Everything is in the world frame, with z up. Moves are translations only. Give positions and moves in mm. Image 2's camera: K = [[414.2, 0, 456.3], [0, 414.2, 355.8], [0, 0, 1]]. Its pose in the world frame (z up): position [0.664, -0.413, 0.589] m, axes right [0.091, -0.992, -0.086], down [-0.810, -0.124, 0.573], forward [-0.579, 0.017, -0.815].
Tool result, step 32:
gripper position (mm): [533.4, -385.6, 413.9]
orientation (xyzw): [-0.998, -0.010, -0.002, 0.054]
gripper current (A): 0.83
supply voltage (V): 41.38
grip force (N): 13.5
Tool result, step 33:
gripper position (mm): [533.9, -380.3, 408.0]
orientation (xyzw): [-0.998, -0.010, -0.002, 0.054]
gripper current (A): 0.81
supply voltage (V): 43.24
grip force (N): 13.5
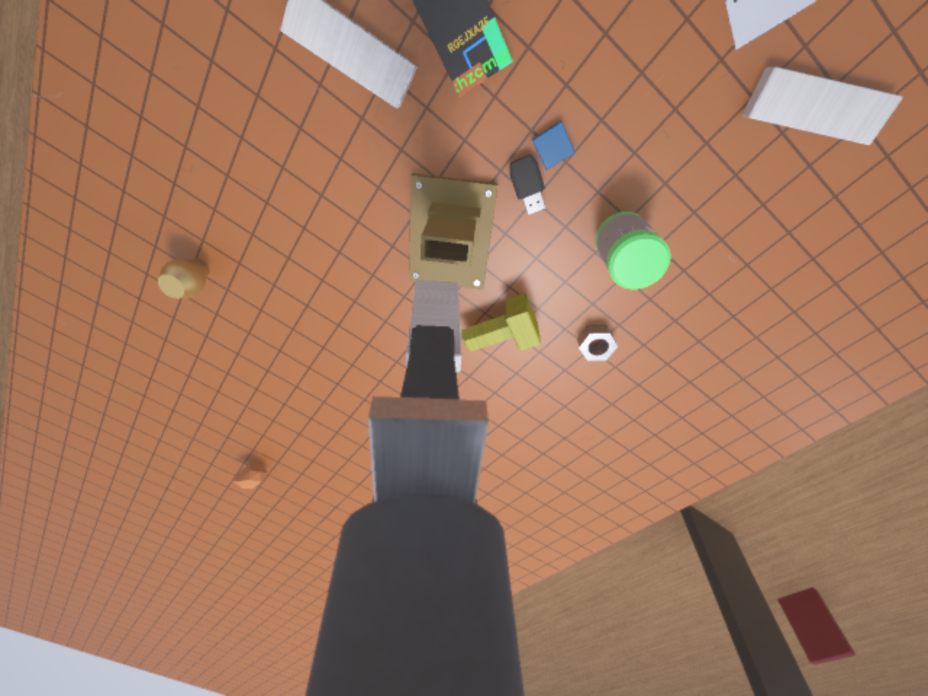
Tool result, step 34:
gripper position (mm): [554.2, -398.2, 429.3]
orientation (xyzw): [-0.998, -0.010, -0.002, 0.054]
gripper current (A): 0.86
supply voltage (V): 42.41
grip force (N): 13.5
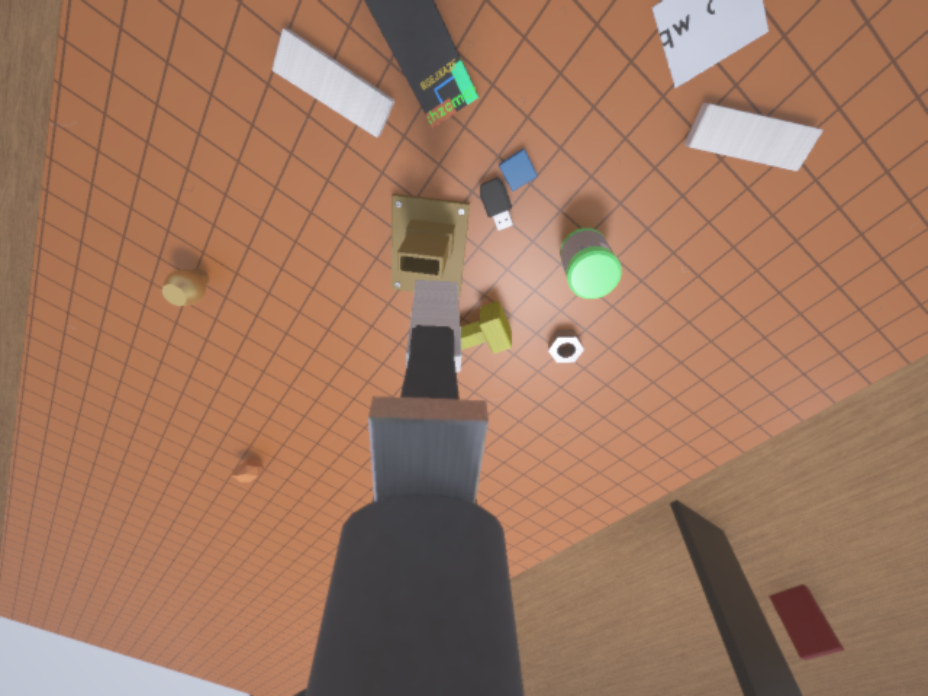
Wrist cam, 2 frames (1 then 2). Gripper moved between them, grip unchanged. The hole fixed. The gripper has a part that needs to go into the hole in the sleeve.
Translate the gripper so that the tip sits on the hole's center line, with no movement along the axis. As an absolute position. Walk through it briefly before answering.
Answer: Now at [554.2, -398.2, 429.3]
Move by [0.0, 14.5, 0.0]
x: 554.2 + 0.0 = 554.2
y: -398.2 + 14.5 = -383.7
z: 429.3 + 0.0 = 429.3
=> [554.2, -383.7, 429.3]

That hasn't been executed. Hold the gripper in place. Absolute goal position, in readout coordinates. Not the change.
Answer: [554.2, -398.2, 429.3]
